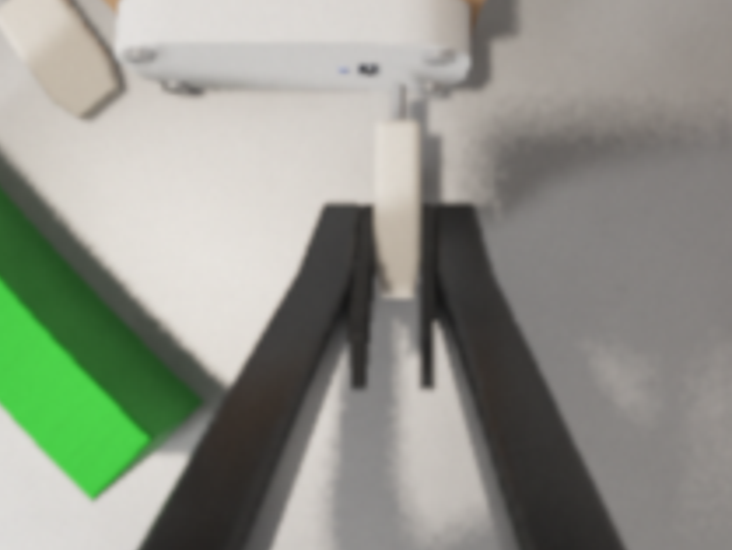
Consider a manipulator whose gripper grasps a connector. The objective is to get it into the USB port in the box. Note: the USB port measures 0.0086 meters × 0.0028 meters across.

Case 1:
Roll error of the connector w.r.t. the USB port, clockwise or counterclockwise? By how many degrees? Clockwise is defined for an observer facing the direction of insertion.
Unclear from this view: somewhere between 25° clockwise and 9° counterclockwise. I'd look again from closer, or from another side.
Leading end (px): (399, 88)
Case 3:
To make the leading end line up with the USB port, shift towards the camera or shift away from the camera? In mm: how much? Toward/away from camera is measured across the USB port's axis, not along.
Can't tell exactly from this view: somewhere between 8.0 mm towards and 4.0 mm away. A closer look or another angle would help.
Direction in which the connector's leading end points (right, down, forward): [0.00, -0.97, 0.22]
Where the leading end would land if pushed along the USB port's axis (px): (399, 74)
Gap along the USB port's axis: 2.4 mm
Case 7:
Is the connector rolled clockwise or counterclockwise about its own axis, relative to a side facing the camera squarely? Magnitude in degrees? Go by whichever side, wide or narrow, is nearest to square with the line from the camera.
Hard to tell from this view: somewhere between 5° clockwise and 29° counterclockwise. I'd look again from closer, or from another side.
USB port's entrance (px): (368, 69)
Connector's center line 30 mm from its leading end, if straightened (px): (398, 265)
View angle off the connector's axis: 76°
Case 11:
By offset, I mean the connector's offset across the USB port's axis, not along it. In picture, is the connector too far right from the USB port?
Yes
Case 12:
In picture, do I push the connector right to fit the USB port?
No
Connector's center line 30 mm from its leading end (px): (398, 265)
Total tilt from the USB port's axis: 3°
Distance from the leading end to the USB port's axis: 6.3 mm
